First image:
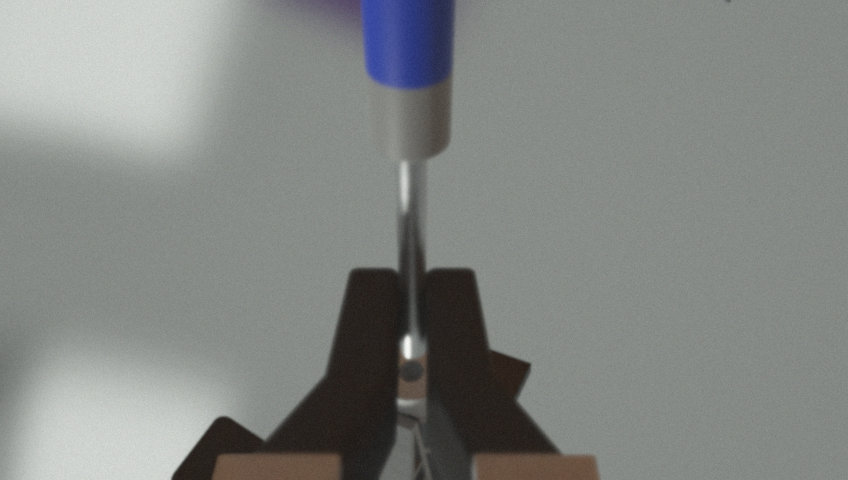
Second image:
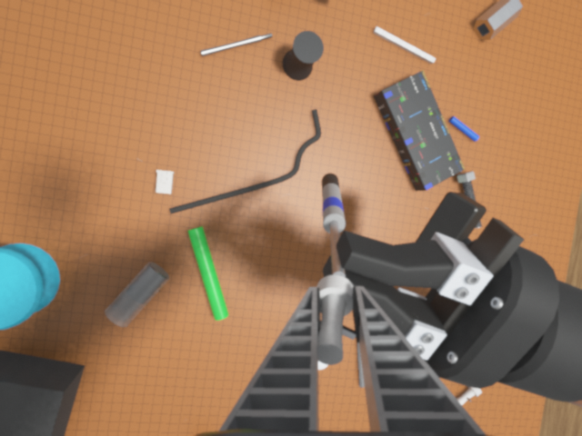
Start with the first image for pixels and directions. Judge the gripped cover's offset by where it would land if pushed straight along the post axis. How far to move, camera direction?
2.5 mm toward the camera.

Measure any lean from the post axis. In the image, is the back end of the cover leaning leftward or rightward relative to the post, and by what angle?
Rightward, 7°

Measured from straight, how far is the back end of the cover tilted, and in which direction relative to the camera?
3°, away from the camera

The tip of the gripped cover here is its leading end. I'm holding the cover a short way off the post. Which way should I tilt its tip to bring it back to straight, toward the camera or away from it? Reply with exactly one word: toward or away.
away
